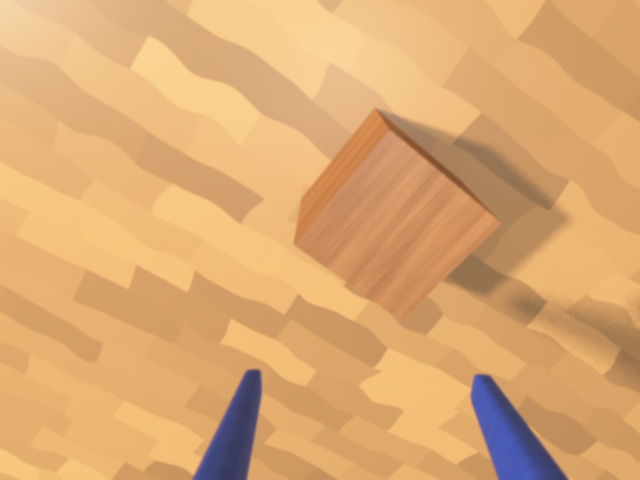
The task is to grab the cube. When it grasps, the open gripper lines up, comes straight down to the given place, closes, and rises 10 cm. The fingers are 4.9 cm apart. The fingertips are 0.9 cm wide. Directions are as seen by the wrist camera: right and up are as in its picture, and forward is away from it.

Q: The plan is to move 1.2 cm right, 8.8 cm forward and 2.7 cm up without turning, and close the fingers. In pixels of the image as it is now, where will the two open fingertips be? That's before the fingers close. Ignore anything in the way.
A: (316, 255) and (429, 257)

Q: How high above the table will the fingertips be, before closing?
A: 1.1 cm

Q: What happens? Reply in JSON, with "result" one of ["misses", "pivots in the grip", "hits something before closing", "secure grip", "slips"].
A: {"result": "slips"}

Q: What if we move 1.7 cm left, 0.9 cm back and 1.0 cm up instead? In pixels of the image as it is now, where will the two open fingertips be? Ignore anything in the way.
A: (174, 347) and (404, 352)

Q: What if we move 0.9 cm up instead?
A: (261, 341) and (471, 345)

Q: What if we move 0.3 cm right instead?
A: (275, 381) and (486, 386)

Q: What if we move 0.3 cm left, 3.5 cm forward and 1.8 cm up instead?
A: (267, 287) and (424, 290)
